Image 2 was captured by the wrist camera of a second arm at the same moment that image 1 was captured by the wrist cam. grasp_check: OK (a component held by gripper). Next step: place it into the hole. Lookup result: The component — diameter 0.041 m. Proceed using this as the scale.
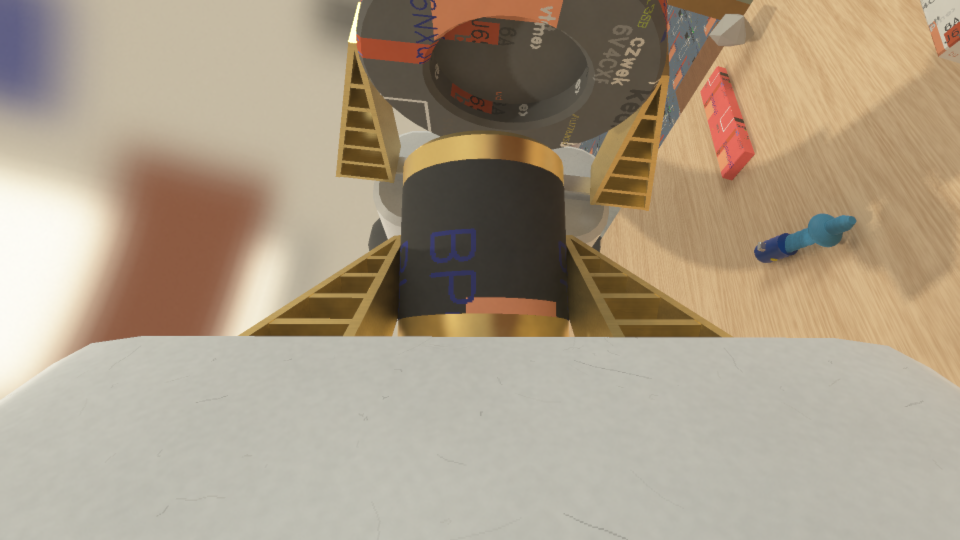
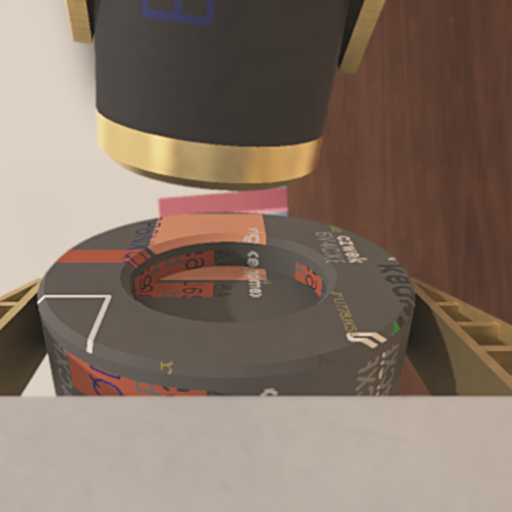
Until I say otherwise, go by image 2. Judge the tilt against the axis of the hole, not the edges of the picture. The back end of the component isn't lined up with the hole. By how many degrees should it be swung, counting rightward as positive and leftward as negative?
-6°

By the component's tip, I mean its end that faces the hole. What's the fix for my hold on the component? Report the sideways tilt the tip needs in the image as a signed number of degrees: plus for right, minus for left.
6°

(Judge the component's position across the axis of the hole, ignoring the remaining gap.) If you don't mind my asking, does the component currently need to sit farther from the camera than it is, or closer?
farther

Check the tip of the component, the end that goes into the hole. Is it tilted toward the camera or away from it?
Away from it

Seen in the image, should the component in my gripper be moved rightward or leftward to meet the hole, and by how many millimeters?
Rightward, 4 mm
